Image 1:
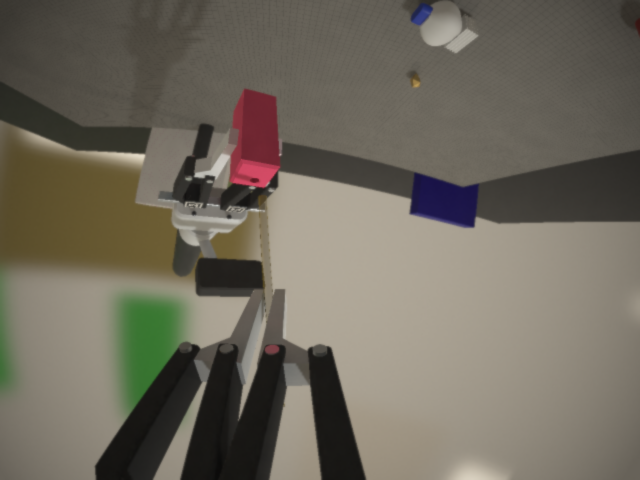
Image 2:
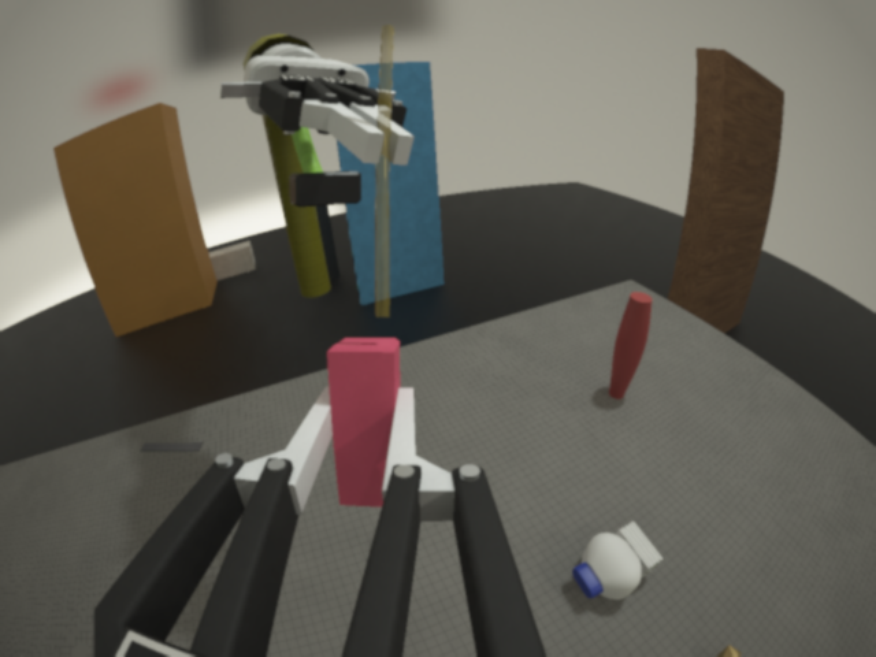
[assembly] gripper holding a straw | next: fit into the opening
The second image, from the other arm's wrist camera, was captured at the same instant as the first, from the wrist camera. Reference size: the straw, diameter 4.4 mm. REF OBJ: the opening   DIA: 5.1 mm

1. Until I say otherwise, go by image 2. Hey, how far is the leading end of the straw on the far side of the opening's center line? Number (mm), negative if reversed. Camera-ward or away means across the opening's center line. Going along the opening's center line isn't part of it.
-1.7
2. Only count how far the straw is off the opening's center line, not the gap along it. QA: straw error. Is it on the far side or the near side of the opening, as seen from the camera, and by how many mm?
Near side, 1.7 mm
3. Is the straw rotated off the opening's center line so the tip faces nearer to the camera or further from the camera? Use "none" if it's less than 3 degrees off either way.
none
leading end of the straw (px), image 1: (262, 196)
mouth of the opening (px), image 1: (254, 180)
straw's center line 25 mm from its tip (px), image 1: (264, 241)
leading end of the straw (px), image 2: (382, 316)
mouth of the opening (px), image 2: (368, 343)
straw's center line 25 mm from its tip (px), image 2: (382, 237)
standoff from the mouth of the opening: 8.9 mm
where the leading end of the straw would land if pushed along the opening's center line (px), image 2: (382, 344)
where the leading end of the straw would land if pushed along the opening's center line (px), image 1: (262, 182)
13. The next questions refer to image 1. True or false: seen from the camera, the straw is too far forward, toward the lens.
False
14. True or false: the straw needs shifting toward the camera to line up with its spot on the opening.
True
